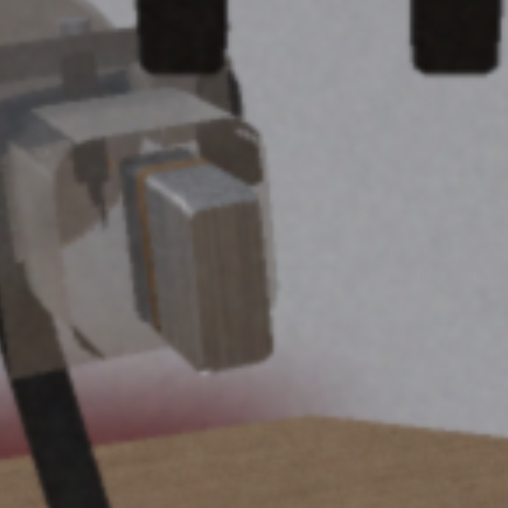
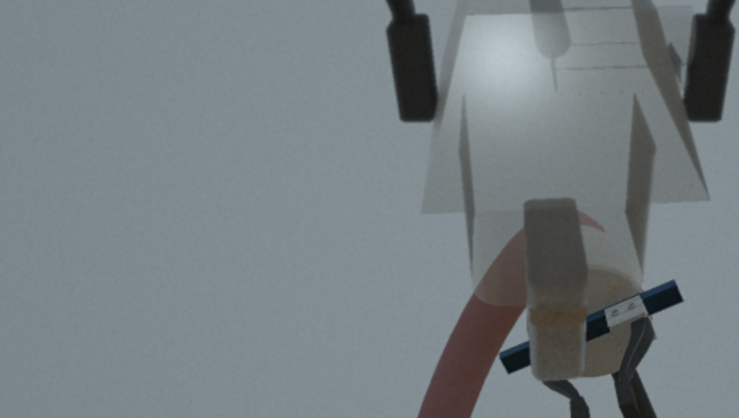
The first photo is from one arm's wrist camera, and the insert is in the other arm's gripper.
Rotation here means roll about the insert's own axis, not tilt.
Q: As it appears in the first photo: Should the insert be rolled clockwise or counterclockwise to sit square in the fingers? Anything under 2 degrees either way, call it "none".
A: Counterclockwise

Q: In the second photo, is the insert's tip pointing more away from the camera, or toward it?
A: Away

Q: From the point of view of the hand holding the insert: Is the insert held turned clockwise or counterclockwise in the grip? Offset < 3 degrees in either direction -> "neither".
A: Counterclockwise

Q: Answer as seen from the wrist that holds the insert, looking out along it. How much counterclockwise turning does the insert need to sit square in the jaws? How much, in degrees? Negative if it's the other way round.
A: -5

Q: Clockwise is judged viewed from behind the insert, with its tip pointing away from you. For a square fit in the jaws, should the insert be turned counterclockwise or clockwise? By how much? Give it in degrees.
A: 5 degrees clockwise
